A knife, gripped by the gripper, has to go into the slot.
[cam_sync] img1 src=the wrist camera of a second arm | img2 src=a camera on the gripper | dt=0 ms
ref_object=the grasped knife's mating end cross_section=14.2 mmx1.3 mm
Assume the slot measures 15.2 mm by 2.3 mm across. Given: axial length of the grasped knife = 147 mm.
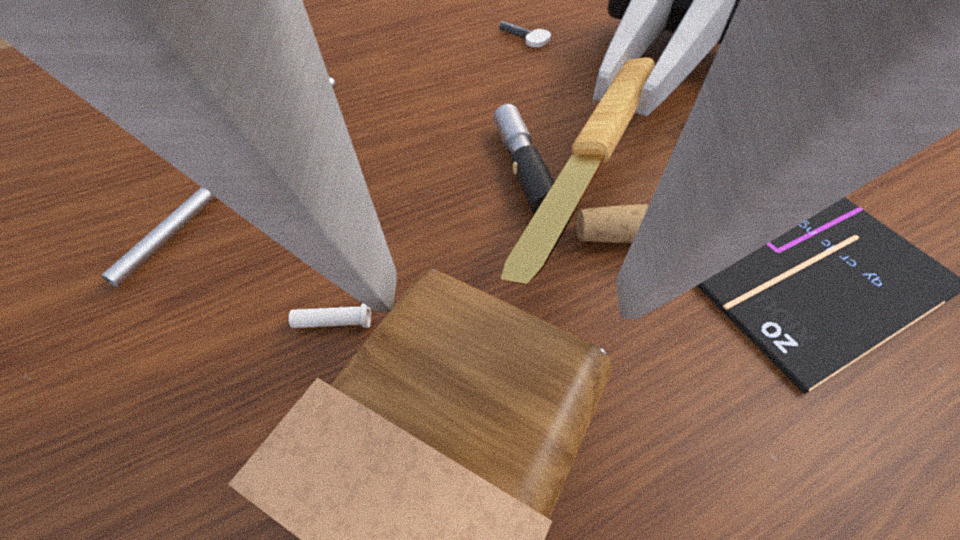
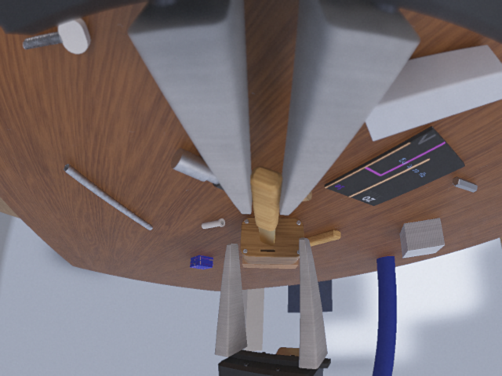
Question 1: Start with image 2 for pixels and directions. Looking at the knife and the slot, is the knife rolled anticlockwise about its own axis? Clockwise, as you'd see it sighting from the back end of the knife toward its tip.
No

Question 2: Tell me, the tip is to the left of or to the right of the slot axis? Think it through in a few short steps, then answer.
Tip at (267, 244), slot at (267, 250)
Gap along the axis ≈ 14.4 mm
Pushed straight in, it lands at (266, 247)
Its miss has a component of 1.0 px to the left
Scale that way ≈ 0.96 px/mm
Offset = 1.0 / 0.96 = 1.0 mm
Answer: Left

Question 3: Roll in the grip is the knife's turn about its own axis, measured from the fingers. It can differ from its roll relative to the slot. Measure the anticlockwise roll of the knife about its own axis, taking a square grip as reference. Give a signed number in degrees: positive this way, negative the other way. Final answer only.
-21

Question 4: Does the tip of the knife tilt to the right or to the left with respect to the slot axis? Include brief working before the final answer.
Tip at (267, 244)
50 mm back along its center line: (266, 230)
If it were straight, that would be at (268, 229)
The difference has a component of 1.9 px to the left
At about 1.23 px/mm, that's 1.9 / 1.23 = 1.5 mm
Its back end leans asin(1.5 / 50) = 2° that way, so its tip points to the right
Answer: Right

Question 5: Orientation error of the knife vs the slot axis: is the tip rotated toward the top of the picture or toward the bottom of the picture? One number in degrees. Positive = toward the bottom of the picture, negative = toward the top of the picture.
-1

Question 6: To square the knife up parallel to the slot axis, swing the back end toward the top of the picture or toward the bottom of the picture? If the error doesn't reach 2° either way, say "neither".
neither

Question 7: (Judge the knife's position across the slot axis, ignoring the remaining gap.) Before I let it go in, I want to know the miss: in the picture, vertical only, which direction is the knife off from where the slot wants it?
Up

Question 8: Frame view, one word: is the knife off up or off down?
up
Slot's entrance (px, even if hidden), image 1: (497, 309)
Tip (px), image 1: (514, 281)
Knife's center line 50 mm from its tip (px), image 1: (569, 188)
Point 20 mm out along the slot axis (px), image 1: (525, 265)
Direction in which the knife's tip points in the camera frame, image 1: [-0.47, 0.72, -0.52]
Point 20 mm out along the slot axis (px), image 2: (268, 246)
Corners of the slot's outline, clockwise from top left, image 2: (260, 249), (275, 249), (275, 251), (260, 251)
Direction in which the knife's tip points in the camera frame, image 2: [0.06, 0.42, 0.91]
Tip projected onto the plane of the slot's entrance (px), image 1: (493, 313)

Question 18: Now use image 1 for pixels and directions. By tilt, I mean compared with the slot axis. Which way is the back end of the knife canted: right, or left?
It's canted left.

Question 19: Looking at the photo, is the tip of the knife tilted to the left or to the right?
To the right.
